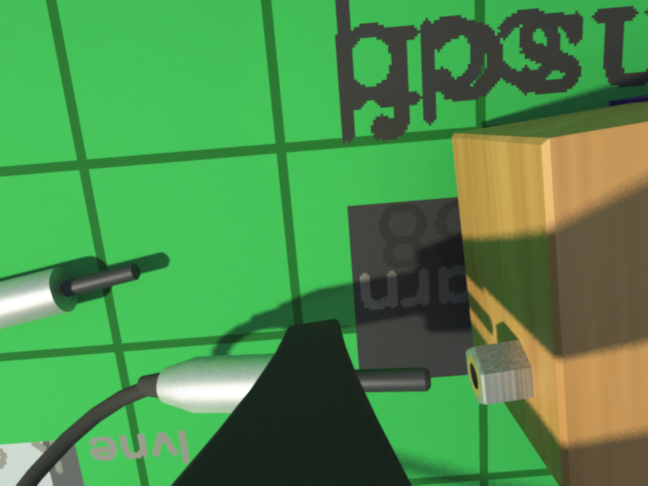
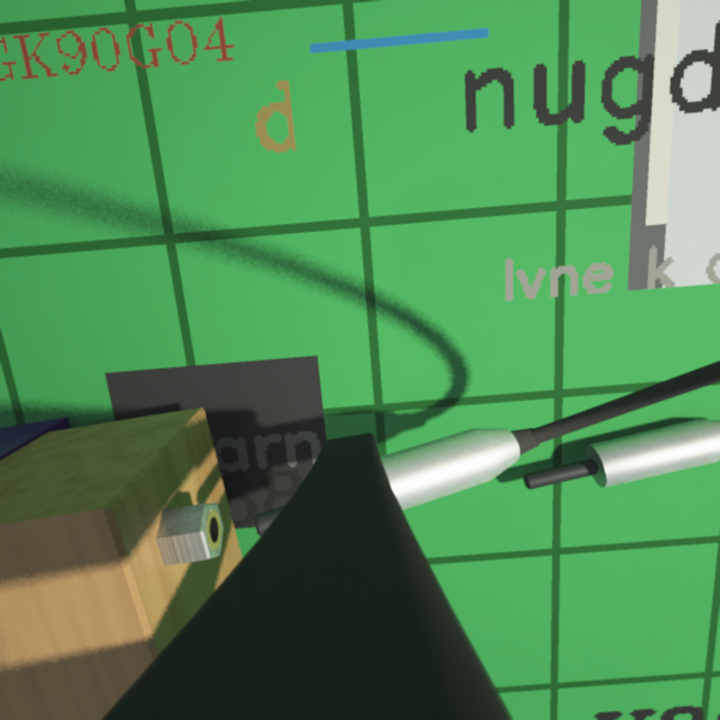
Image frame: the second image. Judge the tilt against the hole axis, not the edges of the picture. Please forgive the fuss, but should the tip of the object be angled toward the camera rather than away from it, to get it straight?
No
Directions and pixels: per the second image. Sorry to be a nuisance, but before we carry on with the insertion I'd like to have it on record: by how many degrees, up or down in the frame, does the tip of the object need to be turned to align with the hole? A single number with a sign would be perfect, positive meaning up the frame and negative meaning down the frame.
+9°
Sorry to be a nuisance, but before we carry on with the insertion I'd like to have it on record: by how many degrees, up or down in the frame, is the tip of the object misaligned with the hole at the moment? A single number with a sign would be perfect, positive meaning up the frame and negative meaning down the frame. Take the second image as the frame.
-9°
